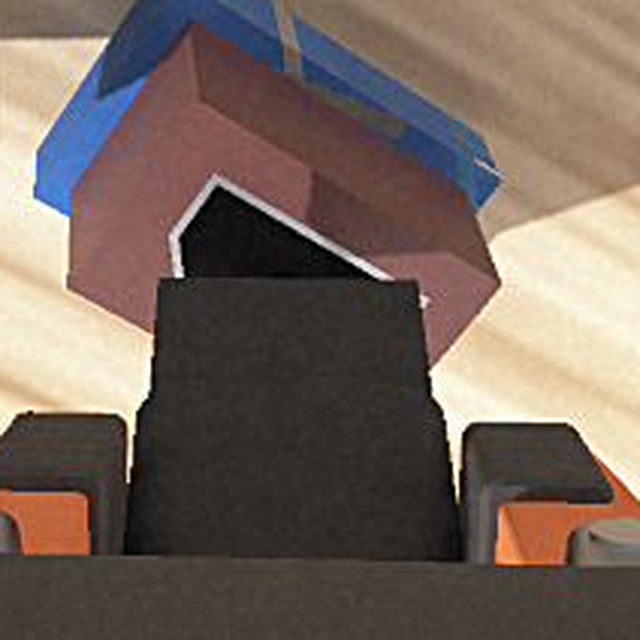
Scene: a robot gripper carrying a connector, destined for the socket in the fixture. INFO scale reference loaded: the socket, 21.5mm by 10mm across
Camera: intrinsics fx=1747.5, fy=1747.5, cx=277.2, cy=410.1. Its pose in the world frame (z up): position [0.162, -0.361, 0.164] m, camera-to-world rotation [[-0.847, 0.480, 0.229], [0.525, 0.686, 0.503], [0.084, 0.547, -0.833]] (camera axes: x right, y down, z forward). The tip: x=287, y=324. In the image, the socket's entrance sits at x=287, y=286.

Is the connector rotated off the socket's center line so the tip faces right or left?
Right

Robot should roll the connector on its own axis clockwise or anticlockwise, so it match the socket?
clockwise

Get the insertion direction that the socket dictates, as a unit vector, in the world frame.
[0.00, 0.00, -1.00]

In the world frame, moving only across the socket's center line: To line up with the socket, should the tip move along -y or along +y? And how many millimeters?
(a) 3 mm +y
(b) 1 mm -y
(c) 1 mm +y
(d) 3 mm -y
a

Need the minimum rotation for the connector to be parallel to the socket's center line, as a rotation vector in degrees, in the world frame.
[1, -6, 0]

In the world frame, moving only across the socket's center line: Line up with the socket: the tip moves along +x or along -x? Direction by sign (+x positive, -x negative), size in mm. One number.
0

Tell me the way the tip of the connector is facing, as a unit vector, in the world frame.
[-0.10, -0.01, -1.00]

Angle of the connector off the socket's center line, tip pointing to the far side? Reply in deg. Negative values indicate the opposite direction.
-3

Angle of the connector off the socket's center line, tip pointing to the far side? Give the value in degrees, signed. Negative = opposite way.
-3

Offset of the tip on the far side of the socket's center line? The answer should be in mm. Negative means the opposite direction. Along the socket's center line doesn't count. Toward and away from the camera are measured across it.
-3

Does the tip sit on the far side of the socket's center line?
No

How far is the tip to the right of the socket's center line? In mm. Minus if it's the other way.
-1

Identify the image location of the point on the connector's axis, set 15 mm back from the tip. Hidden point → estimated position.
x=289, y=437

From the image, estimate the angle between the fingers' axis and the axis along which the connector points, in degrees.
23

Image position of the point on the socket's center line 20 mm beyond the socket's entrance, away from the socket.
x=310, y=411

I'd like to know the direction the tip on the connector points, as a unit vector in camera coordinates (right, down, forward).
[-0.01, -0.60, 0.80]

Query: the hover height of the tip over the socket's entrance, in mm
11

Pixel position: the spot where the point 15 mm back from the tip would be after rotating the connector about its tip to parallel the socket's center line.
x=304, y=426

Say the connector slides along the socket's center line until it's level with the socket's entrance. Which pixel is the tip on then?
x=276, y=262
